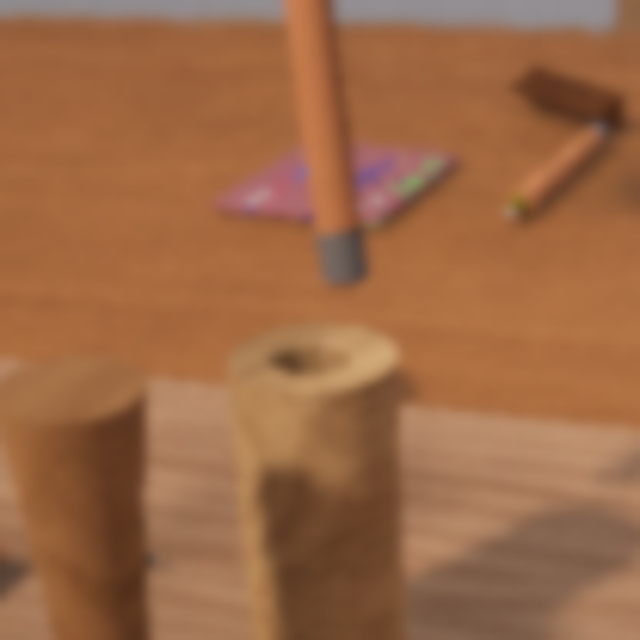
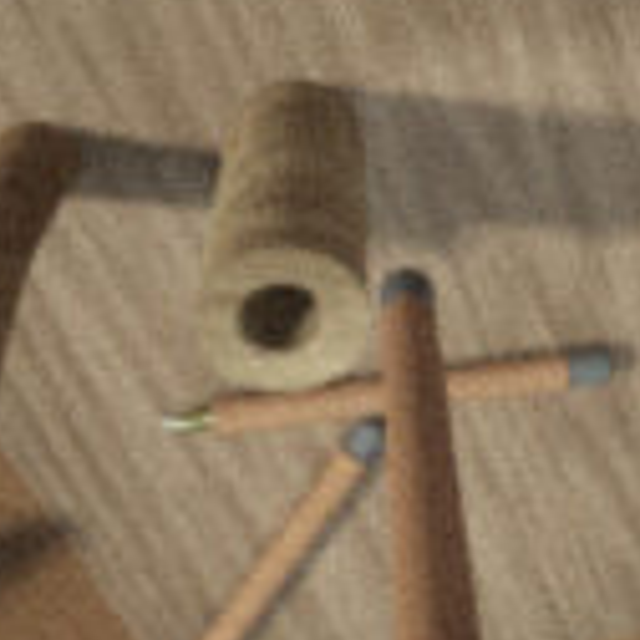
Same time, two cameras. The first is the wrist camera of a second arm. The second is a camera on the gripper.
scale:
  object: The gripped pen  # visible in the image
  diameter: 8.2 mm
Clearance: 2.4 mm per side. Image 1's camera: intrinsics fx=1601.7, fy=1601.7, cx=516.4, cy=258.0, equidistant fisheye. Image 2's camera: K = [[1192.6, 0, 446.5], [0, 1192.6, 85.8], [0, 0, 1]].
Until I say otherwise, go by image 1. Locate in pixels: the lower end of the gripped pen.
(346, 281)
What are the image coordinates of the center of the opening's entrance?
(312, 356)
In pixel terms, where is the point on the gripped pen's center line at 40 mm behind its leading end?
(315, 53)
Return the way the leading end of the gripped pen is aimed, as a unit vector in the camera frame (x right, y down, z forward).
[0.10, 0.95, 0.28]
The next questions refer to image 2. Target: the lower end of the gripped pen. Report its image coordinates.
(405, 288)
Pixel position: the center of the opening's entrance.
(282, 321)
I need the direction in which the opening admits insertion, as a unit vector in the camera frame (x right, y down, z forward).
[-0.08, -0.41, 0.91]
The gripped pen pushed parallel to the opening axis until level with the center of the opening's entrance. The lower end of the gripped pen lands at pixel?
(404, 270)
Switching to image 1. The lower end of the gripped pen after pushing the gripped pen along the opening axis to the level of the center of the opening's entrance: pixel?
(347, 308)
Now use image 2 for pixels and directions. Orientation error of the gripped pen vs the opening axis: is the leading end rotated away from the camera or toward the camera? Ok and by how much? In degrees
Away, 7°
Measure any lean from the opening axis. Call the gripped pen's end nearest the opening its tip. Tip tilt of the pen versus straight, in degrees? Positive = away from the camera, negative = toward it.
+7°
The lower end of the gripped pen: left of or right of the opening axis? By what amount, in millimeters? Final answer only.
Right, 19 mm
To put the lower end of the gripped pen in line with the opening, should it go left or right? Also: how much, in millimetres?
Left, 19 mm
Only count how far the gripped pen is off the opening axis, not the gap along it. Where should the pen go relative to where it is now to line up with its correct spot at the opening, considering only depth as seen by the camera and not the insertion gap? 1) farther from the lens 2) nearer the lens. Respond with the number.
1
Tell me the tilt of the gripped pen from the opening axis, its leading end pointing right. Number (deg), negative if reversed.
0
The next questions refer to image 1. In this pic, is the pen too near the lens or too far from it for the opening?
Too far
